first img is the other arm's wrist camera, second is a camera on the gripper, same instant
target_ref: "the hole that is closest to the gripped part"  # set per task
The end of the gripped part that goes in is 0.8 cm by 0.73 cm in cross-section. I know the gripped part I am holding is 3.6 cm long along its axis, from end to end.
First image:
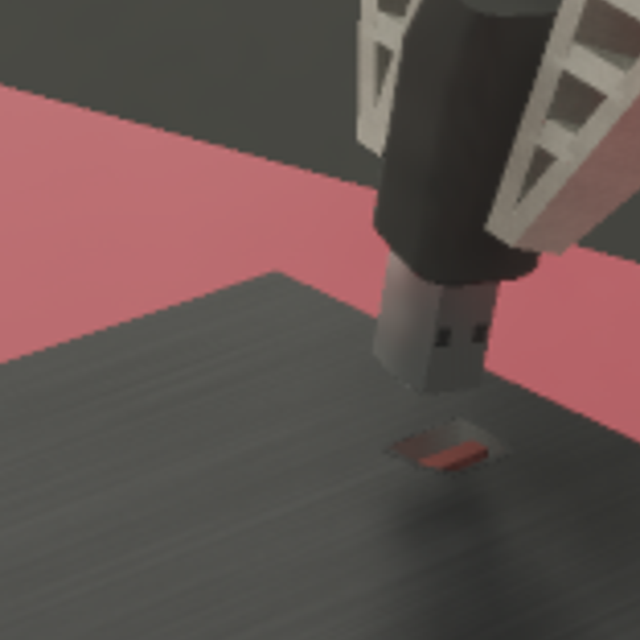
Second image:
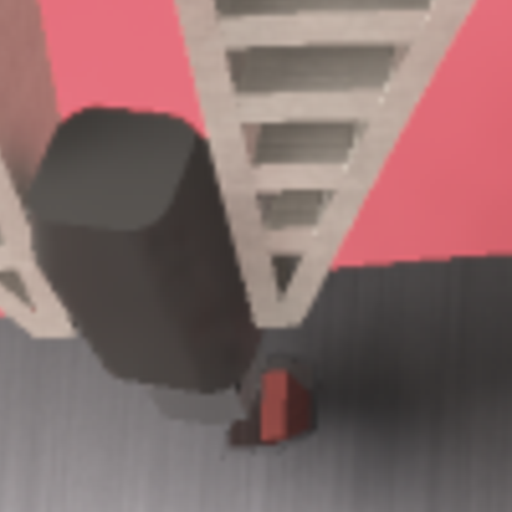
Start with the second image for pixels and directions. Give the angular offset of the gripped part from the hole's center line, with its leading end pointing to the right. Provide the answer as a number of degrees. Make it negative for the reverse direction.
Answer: -11
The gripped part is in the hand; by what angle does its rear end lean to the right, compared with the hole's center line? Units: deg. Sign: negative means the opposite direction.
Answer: 11
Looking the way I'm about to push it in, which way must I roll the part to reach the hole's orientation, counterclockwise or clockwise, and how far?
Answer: Counterclockwise, 12°.
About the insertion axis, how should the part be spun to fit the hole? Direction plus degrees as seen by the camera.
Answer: CCW 12°
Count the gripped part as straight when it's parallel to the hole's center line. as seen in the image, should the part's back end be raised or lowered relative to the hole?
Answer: it should be lowered.
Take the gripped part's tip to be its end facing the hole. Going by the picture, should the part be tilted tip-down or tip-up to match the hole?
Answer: tip-up
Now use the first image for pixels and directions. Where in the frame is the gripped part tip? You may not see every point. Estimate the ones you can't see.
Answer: (431, 371)
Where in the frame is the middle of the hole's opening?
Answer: (451, 446)
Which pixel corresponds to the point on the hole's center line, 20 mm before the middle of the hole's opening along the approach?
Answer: (446, 230)
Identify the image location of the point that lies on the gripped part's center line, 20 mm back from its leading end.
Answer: (469, 163)
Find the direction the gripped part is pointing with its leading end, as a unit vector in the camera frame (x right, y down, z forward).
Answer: [-0.14, 0.88, 0.46]
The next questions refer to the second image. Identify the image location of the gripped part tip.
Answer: (217, 383)
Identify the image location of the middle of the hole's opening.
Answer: (270, 402)
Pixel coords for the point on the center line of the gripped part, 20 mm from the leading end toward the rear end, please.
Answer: (164, 275)
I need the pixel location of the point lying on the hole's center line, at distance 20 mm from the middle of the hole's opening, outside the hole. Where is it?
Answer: (178, 323)
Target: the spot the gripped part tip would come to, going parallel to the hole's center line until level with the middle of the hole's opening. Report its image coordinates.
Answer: (245, 405)
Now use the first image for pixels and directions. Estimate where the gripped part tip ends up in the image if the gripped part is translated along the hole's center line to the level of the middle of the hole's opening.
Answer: (433, 438)
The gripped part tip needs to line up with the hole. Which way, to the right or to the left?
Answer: right
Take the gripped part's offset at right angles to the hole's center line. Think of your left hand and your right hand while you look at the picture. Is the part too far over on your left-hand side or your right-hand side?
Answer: It's too far over on the left-hand side.
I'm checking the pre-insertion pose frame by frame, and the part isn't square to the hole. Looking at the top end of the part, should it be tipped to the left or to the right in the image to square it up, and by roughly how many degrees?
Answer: To the left, about 10°
